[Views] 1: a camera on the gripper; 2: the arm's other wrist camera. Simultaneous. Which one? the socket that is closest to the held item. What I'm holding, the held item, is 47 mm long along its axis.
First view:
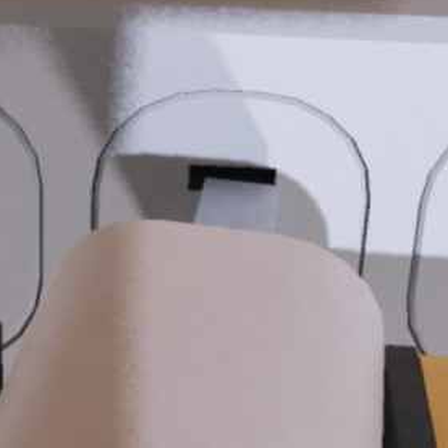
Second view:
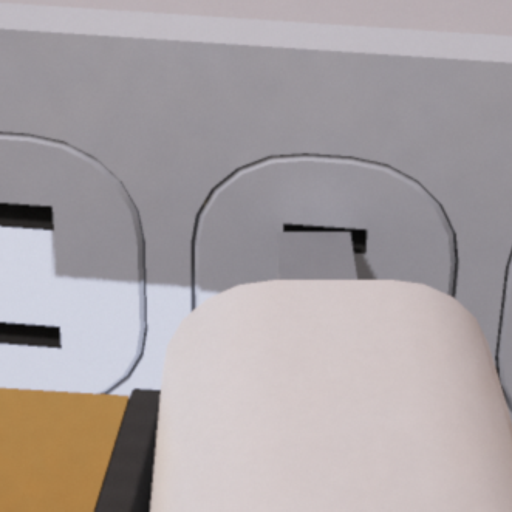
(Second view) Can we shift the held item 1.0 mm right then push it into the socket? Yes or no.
No. Tilt the held item's tail end 8 degrees left, pivoting on its tip. Then make that move, and push it straight in.
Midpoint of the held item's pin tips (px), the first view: [239, 252]
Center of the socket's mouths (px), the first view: [227, 244]
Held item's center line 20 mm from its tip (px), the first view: [206, 408]
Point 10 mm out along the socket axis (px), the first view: [230, 314]
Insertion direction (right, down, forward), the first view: [0.02, -0.39, 0.92]
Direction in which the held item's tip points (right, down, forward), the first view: [0.16, -0.39, 0.91]
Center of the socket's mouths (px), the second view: [322, 299]
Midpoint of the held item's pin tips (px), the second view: [310, 299]
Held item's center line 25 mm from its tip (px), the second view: [329, 502]
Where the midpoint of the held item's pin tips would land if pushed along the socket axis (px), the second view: [311, 295]
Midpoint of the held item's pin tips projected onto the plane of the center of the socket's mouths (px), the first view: [239, 248]
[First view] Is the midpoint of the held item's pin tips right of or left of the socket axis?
Right
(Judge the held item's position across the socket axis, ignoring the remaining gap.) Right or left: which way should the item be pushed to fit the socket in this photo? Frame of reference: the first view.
It should be pushed to the left.
